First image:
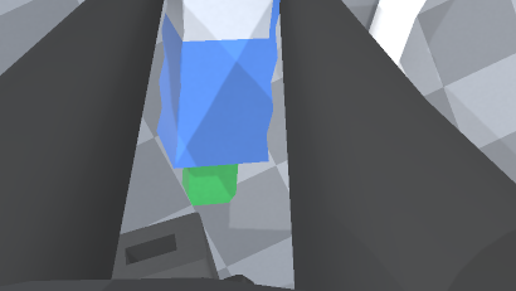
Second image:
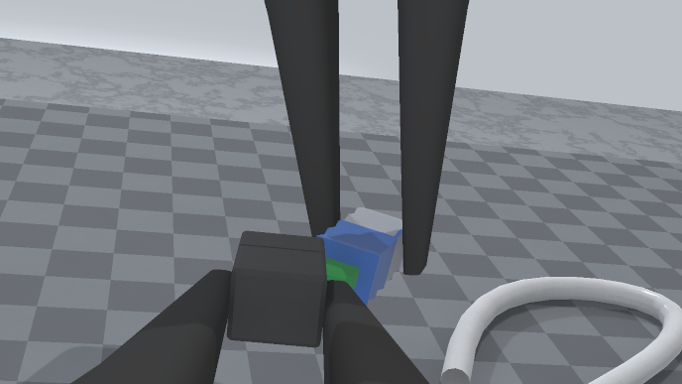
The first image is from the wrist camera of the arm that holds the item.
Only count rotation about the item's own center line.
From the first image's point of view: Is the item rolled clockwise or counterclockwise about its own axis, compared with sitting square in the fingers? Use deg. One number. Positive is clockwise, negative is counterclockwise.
-16
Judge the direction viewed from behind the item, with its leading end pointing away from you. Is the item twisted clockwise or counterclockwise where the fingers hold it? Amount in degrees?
16° counterclockwise
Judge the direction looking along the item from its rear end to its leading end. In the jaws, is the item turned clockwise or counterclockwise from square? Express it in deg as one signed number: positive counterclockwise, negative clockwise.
16
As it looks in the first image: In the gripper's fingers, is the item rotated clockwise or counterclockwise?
Counterclockwise
